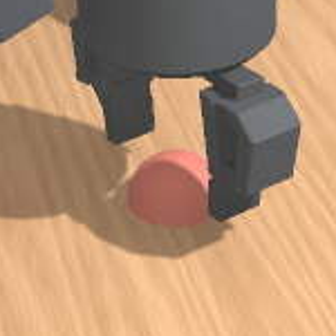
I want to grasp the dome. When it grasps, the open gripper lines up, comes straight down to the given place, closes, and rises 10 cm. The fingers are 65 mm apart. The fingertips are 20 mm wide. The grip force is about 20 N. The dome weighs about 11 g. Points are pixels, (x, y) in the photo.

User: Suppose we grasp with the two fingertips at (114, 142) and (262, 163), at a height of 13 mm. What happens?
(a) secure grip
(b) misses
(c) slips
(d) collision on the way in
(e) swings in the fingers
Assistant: c
